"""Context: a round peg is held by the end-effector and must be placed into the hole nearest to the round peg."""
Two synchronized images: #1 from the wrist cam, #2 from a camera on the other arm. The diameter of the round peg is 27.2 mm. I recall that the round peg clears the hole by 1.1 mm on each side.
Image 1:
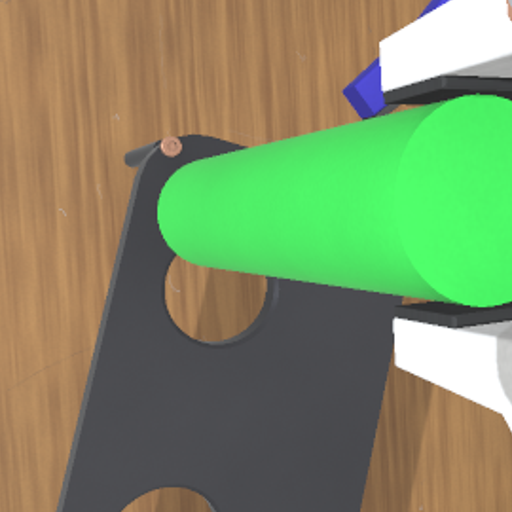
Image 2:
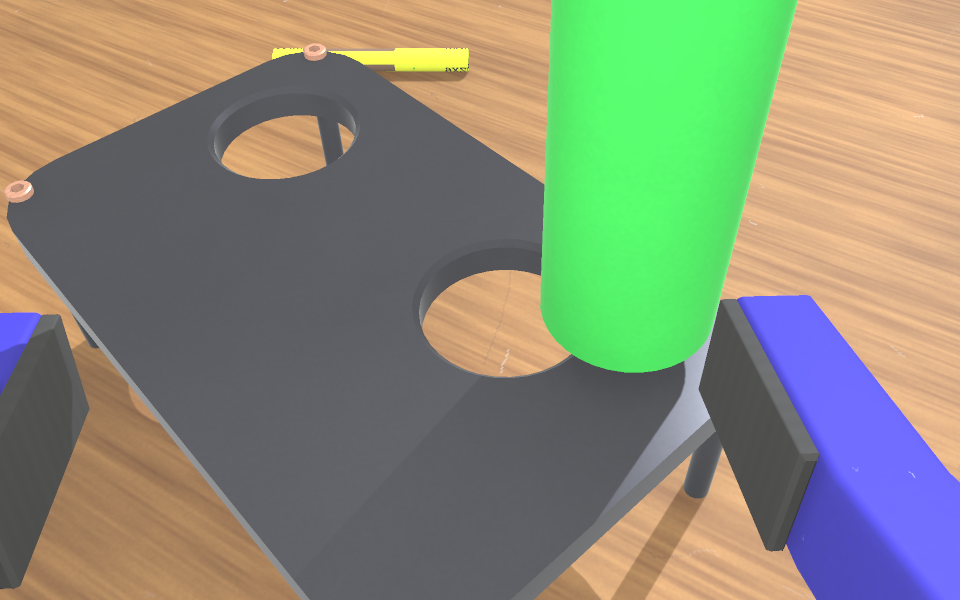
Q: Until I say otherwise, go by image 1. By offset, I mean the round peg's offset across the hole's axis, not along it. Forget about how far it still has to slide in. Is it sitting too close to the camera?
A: Yes
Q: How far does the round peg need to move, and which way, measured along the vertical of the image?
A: 19.2 mm toward the bottom
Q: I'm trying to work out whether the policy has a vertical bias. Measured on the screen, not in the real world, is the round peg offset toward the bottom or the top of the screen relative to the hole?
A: Top
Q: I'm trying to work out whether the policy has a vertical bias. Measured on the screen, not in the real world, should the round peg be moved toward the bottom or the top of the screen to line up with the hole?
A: Bottom
